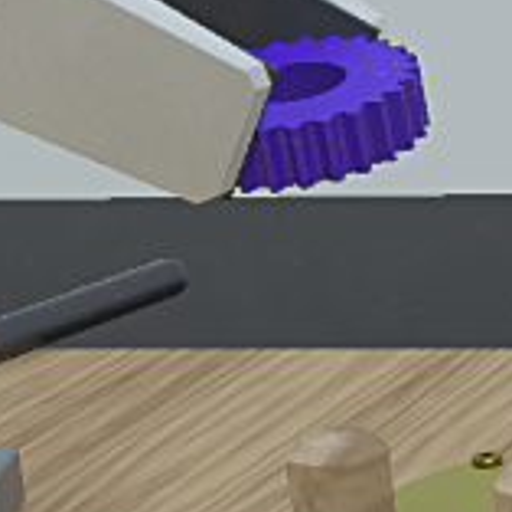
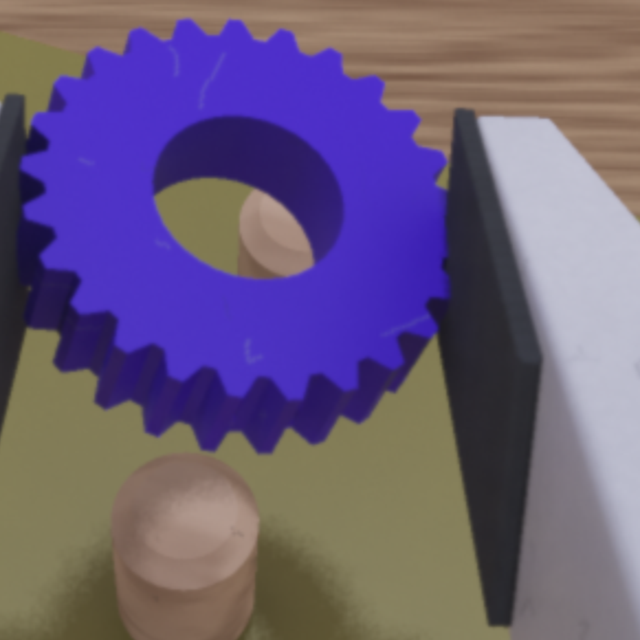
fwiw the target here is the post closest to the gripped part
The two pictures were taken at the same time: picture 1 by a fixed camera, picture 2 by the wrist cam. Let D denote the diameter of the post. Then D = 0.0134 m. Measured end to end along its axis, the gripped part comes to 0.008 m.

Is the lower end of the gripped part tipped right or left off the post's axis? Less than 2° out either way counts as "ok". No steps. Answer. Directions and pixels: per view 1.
Right
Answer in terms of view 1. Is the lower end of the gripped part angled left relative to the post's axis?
No
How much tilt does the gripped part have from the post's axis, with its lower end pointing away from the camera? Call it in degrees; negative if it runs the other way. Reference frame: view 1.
+11
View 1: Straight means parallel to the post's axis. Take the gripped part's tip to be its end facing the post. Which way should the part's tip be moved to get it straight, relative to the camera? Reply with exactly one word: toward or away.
toward
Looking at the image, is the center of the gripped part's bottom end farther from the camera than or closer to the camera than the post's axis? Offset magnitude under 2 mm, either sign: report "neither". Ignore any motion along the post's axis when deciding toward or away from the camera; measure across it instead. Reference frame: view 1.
Closer
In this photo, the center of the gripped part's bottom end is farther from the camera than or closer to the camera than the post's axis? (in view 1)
Closer
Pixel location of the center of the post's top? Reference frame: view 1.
(335, 436)
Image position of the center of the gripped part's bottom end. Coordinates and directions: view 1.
(304, 142)
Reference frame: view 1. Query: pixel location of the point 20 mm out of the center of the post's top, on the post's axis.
(319, 284)
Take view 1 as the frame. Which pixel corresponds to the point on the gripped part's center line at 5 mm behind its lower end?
(296, 104)
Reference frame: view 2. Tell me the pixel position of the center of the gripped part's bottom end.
(223, 255)
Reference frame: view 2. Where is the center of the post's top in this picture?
(184, 509)
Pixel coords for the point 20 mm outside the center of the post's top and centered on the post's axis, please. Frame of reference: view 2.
(183, 399)
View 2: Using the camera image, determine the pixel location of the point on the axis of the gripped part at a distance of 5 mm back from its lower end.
(239, 217)
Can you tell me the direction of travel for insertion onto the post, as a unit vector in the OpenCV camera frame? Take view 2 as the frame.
[-0.02, 0.61, 0.79]
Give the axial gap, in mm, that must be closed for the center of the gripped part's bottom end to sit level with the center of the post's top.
38.7 mm
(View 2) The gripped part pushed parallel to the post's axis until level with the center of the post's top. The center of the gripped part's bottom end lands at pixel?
(217, 495)
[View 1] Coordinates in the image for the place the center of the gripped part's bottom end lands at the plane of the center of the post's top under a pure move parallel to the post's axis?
(337, 442)
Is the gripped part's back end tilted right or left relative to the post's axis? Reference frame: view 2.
Right
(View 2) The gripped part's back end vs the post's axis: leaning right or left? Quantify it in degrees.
Right, 13°
